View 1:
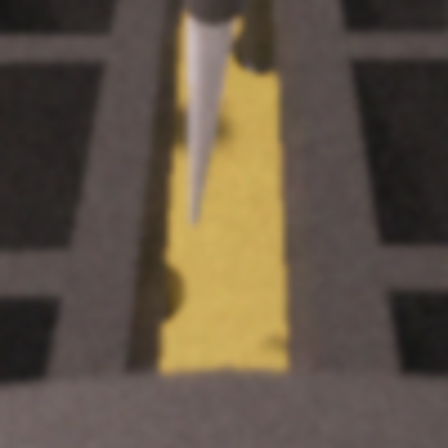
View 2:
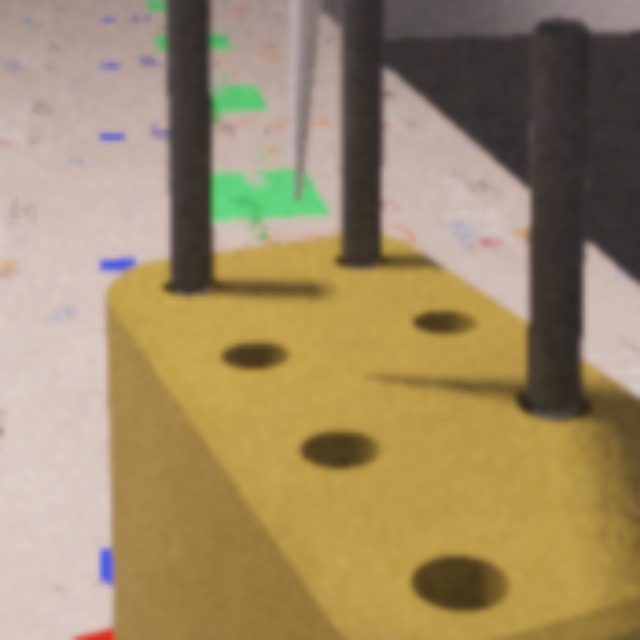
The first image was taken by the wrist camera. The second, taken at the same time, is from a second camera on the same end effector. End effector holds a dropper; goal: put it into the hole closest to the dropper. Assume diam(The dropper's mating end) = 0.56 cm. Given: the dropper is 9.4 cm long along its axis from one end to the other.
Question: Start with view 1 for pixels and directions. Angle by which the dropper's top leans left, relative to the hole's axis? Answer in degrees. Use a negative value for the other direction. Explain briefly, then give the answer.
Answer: Tip at [194, 221]
30 mm back along its center line: [207, 74]
If it were straight, that would be at [193, 75]
The difference has a component of 13.7 px right
At about 8.46 px/mm, that's 13.7 / 8.46 = 1.6 mm
Its top leans asin(1.6 / 30) = 3° that way, so its tip points left
So: -3
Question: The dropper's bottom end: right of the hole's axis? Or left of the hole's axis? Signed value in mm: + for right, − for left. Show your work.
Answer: Tip at [194, 221], hole at [150, 293]
Gap along the axis ≈ 24.6 mm
Pushed straight in, it lands at [195, 324]
Its miss has a component of 44.8 px right
Scale that way ≈ 7.23 px/mm
Offset = 44.8 / 7.23 = 6.2 mm
So: 6.2
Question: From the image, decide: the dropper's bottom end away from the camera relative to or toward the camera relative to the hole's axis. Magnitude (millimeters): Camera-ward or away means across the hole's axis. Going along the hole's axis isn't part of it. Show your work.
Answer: View 1: tip at [194, 221], hole at [150, 293]
View 2: tip at [297, 200], hole at [255, 355]
Let g be the gap along the axis, d the offset away from view 1's camera, and s the offset to the right in view 1
s ≈ 6.2 mm
In view 1 it looks 7.9 mm out along the axis: 0.5 g + 0.86 d - 0.02 s = 7.9
In view 2 it looks 20.6 mm out along the axis: 0.92 g + 0.39 d - 0.01 s = 20.6
Solving: g = 24.6 mm, d = -4.9 mm
So: toward, 4.9 mm
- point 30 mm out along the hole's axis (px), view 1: [145, 165]
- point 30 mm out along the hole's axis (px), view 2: [253, 154]
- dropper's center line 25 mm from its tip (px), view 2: [306, 23]
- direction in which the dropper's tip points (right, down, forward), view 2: [-0.05, 0.99, 0.13]
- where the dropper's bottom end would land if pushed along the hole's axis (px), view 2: [298, 368]
